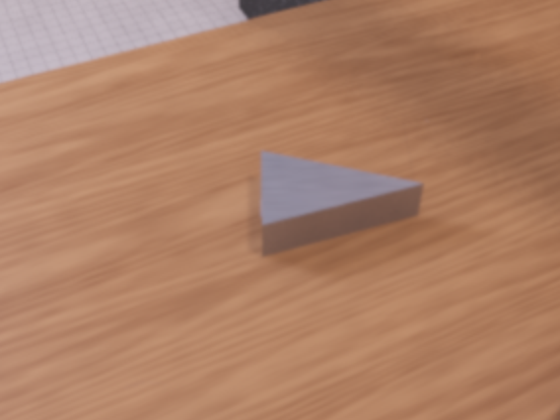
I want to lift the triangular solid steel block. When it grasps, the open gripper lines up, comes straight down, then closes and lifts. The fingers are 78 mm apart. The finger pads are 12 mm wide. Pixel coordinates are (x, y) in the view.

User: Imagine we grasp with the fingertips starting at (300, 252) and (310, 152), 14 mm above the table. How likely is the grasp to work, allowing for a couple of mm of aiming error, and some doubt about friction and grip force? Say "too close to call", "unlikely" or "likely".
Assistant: likely
